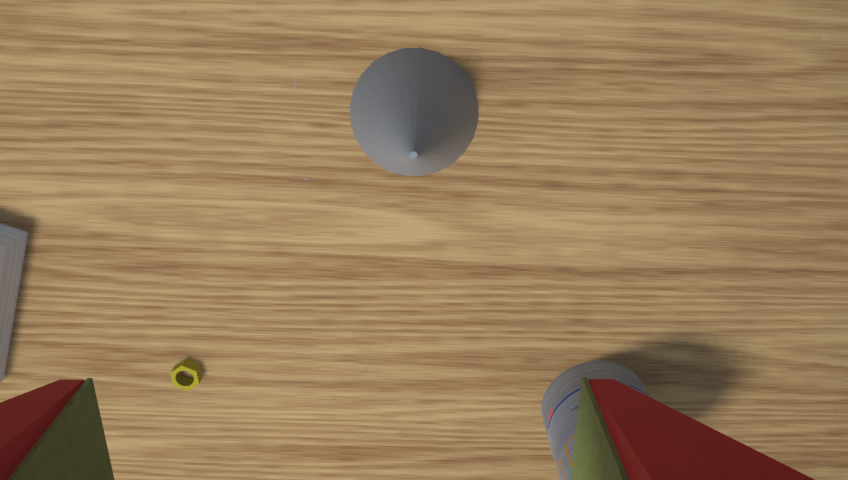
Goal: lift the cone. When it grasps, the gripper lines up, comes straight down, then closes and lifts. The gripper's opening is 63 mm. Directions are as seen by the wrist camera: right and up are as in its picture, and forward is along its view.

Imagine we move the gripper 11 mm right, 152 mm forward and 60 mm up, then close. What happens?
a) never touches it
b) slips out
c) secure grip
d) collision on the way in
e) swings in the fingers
c

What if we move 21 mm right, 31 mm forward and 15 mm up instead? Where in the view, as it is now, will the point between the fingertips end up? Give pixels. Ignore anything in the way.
[477, 298]

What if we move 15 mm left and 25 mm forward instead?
[271, 389]

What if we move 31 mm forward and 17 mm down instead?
[362, 475]

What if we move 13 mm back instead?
[327, 464]

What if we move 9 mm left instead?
[273, 432]

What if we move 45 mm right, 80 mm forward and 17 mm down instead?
[556, 409]
